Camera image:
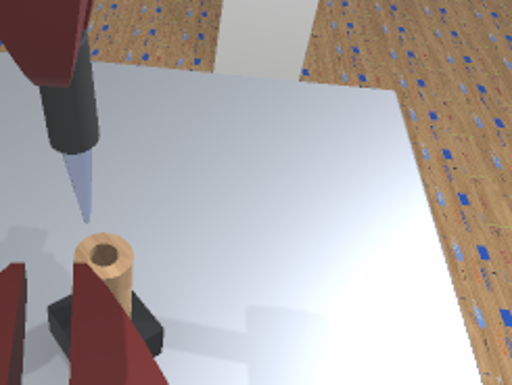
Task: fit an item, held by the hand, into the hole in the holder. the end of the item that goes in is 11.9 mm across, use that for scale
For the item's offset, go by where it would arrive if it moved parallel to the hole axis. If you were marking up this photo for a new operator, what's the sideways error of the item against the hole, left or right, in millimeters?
Left, 6.5 mm
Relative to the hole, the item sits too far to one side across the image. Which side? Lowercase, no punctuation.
left
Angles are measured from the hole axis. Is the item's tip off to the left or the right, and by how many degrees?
The right, 5°
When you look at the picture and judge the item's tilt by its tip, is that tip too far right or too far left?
The tip is too far right.
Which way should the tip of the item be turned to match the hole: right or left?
Left
